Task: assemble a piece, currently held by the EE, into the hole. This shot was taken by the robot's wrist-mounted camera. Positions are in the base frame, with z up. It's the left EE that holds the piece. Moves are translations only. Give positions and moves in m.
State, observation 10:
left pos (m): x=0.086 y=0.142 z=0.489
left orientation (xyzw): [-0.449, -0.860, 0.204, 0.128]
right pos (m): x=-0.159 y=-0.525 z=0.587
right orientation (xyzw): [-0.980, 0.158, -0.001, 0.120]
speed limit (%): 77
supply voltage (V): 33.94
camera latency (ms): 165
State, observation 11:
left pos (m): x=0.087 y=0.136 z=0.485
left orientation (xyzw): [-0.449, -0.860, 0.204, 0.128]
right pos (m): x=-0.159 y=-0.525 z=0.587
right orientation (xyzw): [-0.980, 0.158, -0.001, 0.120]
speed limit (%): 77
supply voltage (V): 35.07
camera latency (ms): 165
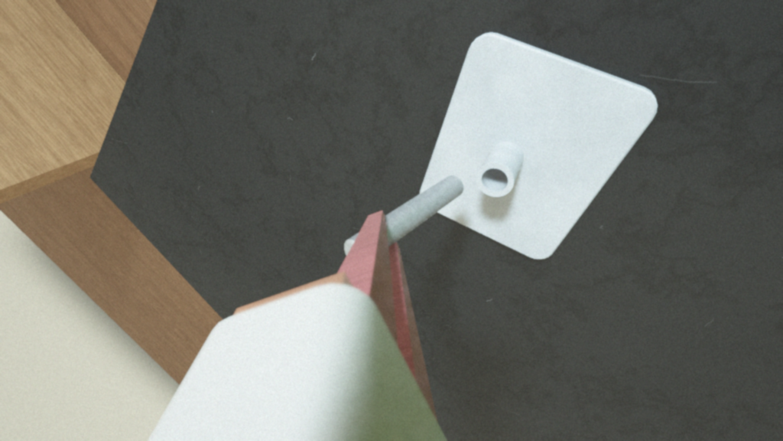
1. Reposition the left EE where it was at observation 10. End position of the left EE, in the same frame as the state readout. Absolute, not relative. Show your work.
Now at x=0.087 y=0.136 z=0.485
Move by x=-0.001 y=0.006 z=0.004
x: 0.087 - 0.001 = 0.086
y: 0.136 + 0.006 = 0.142
z: 0.485 + 0.004 = 0.489
=> x=0.086 y=0.142 z=0.489
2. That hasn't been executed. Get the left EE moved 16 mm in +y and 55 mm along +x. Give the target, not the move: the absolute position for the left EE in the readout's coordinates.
x=0.142 y=0.152 z=0.485
